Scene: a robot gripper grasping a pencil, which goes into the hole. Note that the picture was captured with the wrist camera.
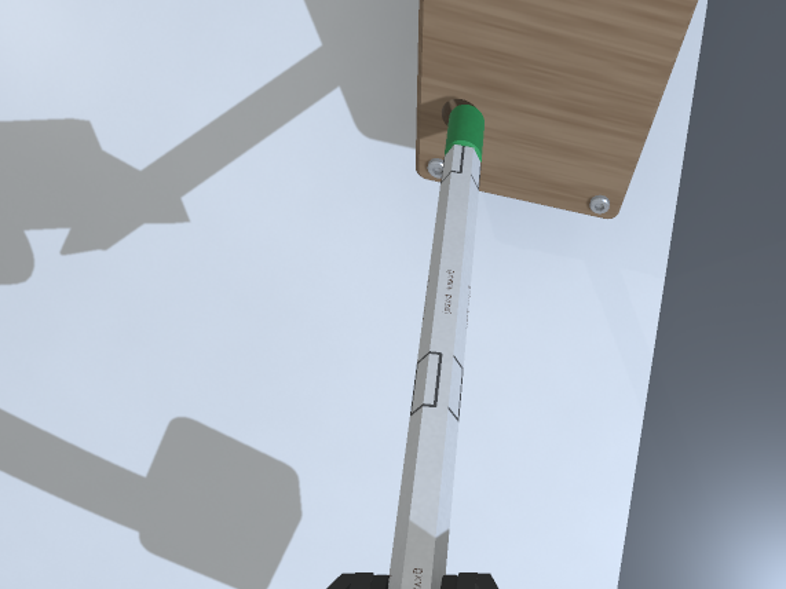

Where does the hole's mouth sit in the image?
(461, 116)
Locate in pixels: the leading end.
(467, 118)
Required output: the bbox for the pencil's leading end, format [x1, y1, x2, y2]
[454, 106, 480, 130]
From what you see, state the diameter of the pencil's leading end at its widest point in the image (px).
27 px
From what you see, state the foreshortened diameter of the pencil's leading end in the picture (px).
23 px
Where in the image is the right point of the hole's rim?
(480, 123)
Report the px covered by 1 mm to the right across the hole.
4.8
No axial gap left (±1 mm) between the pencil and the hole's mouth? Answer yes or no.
no
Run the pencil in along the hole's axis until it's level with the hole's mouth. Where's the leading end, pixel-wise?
(469, 106)
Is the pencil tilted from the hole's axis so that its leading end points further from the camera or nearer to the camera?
further
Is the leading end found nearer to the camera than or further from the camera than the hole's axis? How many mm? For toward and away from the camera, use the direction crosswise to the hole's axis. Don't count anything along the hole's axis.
nearer, 3.2 mm
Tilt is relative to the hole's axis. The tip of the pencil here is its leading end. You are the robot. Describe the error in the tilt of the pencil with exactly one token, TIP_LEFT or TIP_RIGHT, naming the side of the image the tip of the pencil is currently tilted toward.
TIP_LEFT
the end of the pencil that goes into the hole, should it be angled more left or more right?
right
